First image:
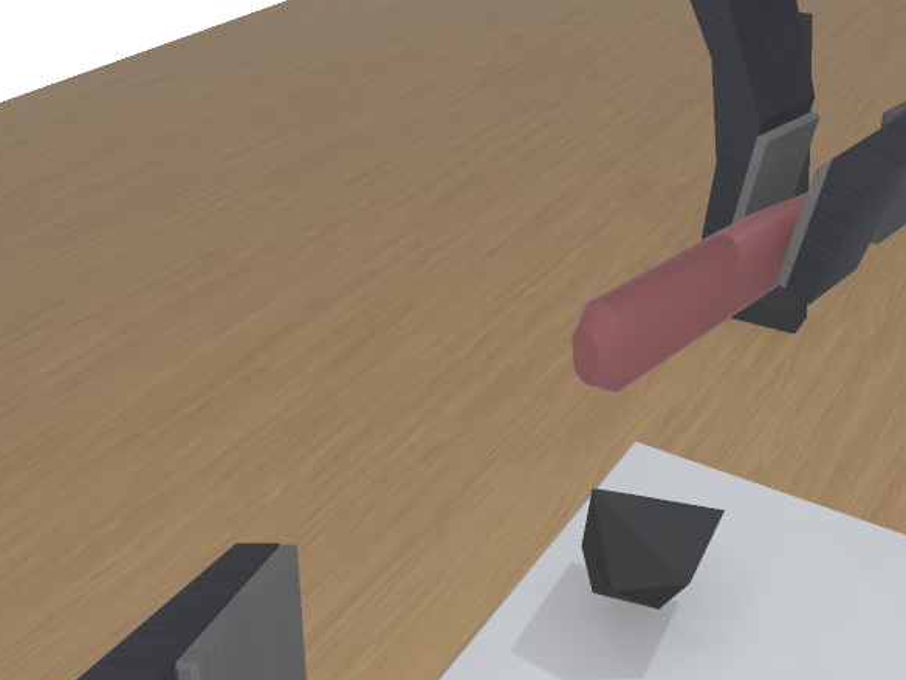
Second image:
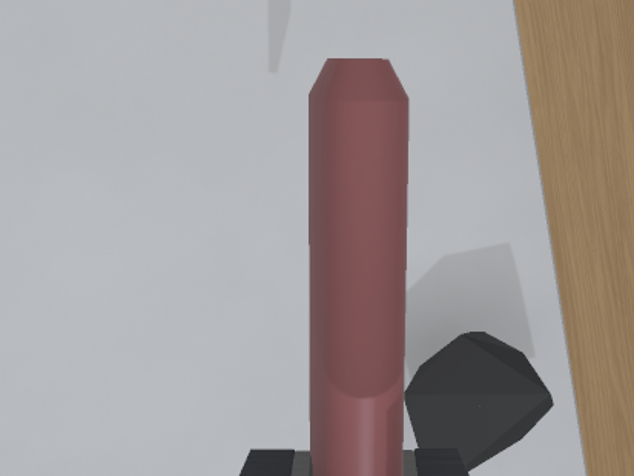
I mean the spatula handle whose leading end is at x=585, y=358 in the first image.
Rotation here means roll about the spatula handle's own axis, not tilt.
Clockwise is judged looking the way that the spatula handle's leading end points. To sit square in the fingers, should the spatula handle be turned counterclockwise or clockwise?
Counterclockwise
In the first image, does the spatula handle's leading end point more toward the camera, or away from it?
Toward
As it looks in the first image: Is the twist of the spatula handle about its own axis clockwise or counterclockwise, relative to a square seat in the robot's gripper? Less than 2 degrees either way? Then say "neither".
Counterclockwise
